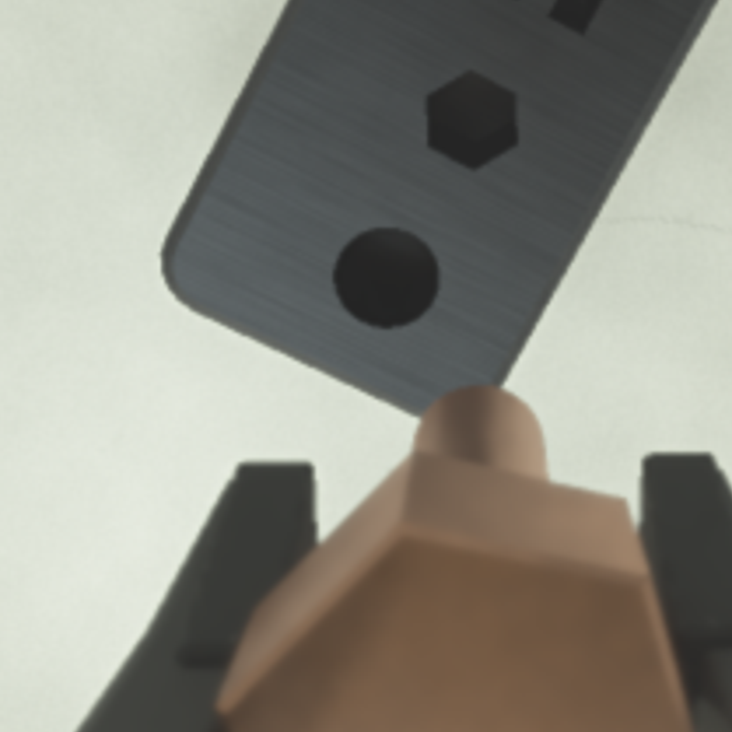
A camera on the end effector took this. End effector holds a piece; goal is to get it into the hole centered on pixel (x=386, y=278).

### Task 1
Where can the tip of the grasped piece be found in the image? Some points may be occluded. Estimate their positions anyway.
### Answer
(479, 447)

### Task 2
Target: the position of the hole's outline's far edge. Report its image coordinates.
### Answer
(379, 328)

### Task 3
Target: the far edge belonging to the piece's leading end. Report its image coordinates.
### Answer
(470, 502)

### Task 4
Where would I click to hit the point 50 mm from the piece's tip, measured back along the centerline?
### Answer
(472, 679)

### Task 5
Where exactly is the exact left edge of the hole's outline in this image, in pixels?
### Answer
(333, 270)

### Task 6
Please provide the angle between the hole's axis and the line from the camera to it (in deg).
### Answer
16°

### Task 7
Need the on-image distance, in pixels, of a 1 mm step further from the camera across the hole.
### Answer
7.9

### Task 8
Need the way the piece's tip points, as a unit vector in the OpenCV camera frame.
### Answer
[-0.13, -0.11, 0.98]

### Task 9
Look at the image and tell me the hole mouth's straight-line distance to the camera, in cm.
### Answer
19.1 cm

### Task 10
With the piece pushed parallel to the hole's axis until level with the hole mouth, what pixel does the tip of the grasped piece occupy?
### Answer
(484, 286)

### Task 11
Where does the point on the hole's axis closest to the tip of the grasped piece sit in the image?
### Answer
(344, 437)

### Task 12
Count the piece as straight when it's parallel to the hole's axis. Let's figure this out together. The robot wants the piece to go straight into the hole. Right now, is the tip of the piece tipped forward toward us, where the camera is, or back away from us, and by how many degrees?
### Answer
Back away from us, 6 degrees.

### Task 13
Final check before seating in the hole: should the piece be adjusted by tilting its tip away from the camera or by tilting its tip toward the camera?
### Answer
It should be adjusted by tilting its tip 6° toward the camera.
